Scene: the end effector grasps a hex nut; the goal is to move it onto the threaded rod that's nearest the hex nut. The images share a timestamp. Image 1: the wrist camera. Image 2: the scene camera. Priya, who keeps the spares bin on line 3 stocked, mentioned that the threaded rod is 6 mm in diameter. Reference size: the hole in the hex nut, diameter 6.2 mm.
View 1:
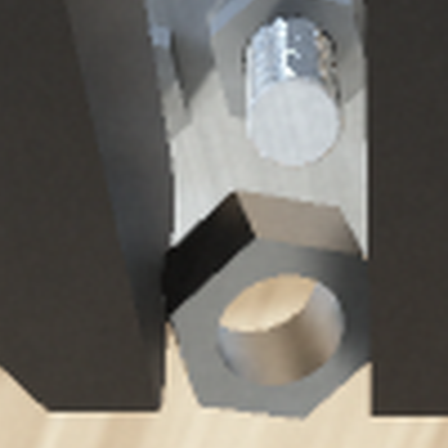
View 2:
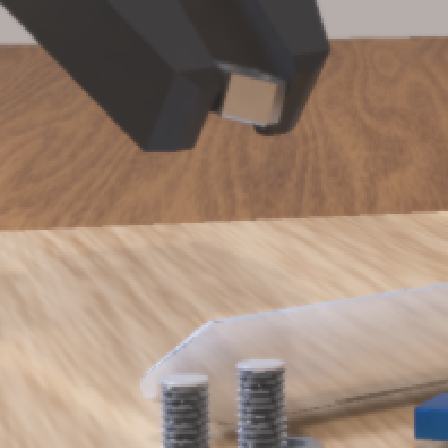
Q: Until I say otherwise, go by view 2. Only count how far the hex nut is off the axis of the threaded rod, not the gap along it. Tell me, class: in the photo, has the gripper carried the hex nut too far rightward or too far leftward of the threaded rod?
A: It has carried it too far leftward.
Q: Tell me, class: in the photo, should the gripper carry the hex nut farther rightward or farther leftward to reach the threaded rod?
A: It should carry it farther rightward.
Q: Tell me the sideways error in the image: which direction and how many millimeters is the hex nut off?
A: Left, 2.6 mm
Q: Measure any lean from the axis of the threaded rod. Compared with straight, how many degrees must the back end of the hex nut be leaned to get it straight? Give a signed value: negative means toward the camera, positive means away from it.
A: +2°
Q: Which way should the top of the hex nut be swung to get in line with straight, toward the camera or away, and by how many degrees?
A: Away from the camera, 2°
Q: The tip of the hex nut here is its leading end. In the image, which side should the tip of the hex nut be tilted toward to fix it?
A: Right
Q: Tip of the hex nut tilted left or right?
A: Left
